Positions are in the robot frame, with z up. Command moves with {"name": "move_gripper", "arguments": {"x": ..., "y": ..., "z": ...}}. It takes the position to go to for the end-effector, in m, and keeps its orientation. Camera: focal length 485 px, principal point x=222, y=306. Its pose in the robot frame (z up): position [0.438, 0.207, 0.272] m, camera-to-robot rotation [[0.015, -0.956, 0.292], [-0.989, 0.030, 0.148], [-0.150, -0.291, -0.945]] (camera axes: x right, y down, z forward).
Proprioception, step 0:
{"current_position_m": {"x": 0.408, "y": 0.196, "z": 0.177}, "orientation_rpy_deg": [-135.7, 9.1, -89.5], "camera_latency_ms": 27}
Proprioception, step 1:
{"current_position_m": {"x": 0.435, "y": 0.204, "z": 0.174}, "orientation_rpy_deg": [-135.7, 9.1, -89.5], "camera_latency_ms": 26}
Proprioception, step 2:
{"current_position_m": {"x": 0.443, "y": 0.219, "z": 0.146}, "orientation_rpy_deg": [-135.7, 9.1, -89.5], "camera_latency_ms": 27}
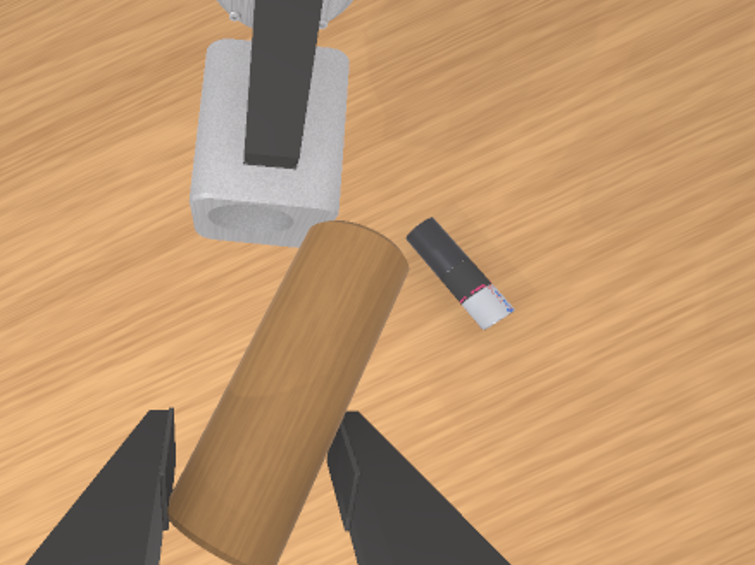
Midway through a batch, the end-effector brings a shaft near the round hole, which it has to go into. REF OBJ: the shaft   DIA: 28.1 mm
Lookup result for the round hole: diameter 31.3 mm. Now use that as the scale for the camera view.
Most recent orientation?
[-135.7, 9.1, -89.5]

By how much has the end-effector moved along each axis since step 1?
{"x": 0.008, "y": 0.015, "z": -0.028}

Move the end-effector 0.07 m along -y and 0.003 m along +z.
{"name": "move_gripper", "arguments": {"x": 0.443, "y": 0.149, "z": 0.149}}
